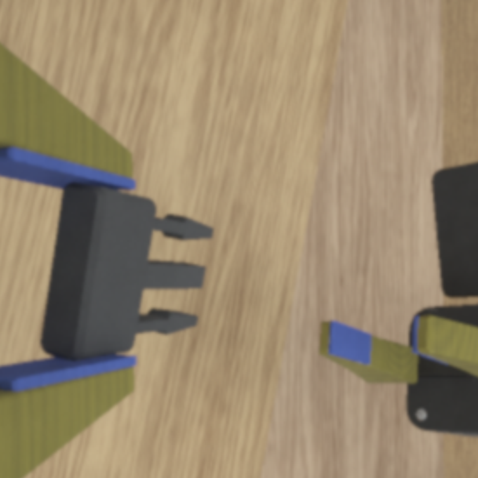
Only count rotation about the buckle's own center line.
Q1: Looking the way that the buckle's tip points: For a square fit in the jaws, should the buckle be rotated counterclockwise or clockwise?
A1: Counterclockwise
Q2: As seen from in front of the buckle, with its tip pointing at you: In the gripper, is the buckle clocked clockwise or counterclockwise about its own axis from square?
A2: Counterclockwise
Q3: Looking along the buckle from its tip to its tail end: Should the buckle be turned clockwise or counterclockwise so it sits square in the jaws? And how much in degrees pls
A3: 11 degrees clockwise
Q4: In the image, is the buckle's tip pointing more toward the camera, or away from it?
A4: Away
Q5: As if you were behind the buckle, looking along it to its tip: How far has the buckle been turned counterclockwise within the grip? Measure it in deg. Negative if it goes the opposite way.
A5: -11
